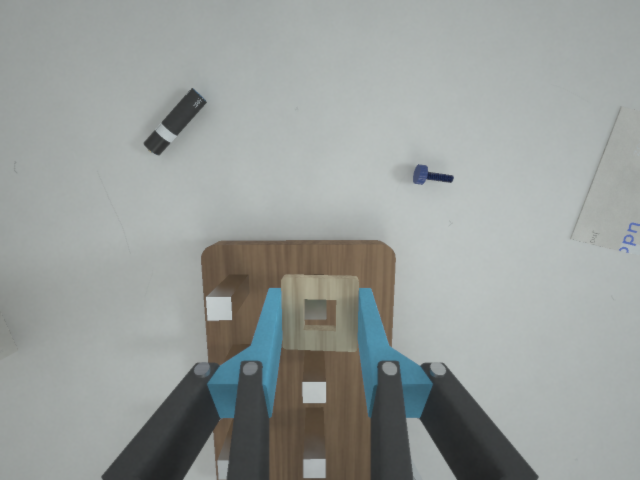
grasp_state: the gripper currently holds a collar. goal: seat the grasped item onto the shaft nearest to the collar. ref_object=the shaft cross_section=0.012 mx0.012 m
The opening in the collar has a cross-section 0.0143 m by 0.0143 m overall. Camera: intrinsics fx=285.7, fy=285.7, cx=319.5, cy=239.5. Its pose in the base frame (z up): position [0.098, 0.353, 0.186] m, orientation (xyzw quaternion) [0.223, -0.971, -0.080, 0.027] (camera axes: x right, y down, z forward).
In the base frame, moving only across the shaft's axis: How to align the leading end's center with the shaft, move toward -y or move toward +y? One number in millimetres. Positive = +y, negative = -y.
4
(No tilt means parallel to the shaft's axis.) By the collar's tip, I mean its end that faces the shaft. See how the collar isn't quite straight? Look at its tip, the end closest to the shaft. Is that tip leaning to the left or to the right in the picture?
Right
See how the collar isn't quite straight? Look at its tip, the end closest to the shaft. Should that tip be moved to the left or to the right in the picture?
Left
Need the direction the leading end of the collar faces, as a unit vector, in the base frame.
[-0.08, -0.04, -1.00]
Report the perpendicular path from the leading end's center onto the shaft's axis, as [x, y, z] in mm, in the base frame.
[1.1, 4.4, 0.0]
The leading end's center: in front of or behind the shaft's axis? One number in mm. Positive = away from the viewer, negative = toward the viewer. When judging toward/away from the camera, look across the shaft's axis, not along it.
-3
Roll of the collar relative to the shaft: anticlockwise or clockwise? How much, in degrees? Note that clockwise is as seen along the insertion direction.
0°
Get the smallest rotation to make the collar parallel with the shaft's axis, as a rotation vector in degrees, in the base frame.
[2, -5, 0]
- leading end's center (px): [320, 310]
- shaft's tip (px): [314, 308]
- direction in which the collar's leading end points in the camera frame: [0.07, -0.17, 0.98]
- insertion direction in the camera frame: [-0.02, -0.17, 0.99]
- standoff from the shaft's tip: 11 mm
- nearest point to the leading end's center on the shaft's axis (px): [313, 317]
